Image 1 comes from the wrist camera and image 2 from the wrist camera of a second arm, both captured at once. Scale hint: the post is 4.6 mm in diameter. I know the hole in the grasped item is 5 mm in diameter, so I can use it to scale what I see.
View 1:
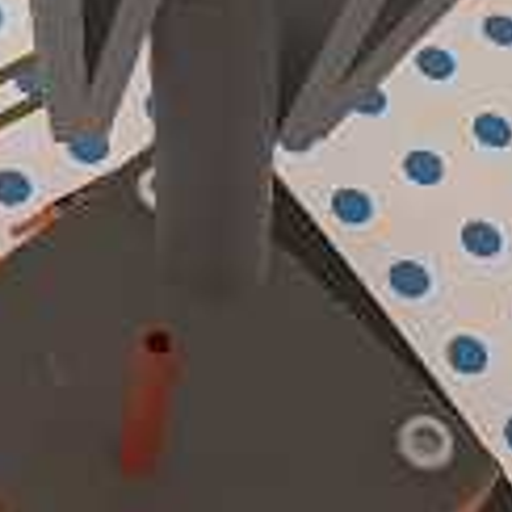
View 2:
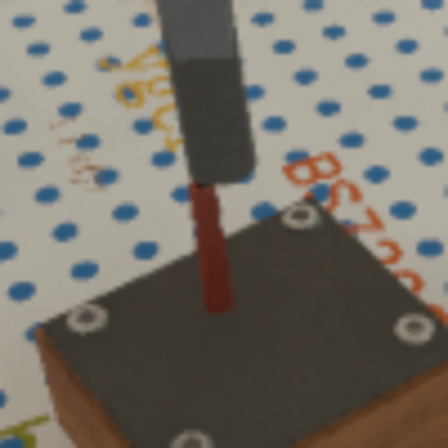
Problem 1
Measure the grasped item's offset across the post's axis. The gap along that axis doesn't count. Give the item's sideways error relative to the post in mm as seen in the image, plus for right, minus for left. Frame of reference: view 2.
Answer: +3 mm
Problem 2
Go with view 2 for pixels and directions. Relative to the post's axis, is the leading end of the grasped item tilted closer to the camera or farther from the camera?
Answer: Closer
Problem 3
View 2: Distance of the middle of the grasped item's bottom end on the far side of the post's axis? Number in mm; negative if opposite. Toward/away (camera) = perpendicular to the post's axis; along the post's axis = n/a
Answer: -5
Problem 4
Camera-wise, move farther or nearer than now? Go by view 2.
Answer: Farther
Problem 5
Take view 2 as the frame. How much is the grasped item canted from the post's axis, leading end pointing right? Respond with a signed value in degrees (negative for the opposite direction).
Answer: 1
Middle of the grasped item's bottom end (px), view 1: [211, 257]
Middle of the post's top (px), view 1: [157, 342]
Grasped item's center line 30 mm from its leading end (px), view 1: [214, 69]
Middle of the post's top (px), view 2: [201, 184]
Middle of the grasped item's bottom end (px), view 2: [222, 167]
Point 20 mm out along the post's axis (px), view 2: [183, 67]
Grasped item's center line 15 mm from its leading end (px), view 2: [206, 70]
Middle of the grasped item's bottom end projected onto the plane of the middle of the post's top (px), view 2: [228, 206]
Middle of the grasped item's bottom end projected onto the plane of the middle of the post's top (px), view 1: [203, 297]
